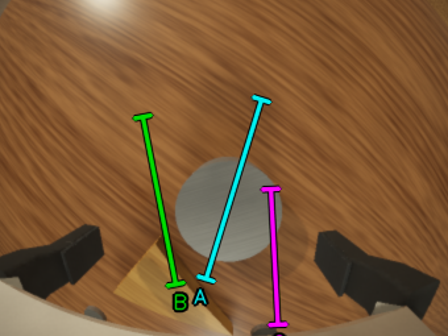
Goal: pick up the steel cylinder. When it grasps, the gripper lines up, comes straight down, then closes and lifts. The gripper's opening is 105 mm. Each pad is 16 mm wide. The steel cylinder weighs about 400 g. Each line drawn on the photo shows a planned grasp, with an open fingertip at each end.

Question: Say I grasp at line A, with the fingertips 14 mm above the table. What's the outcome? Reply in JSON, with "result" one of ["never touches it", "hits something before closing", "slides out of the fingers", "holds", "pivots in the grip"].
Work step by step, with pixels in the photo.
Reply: Open fingertips: (206, 278) and (261, 99)
Way in: clear.
The fingers overlap it by 11 mm from their tips.
Width at the pads: 51 mm
Once gripped, the pads press on it head-on.
Weight: about 400 g
Center of mass: (228, 207), 0 mm horizontally from the middle of where it's gripped
The pads can hold that.
Answer: {"result": "holds"}
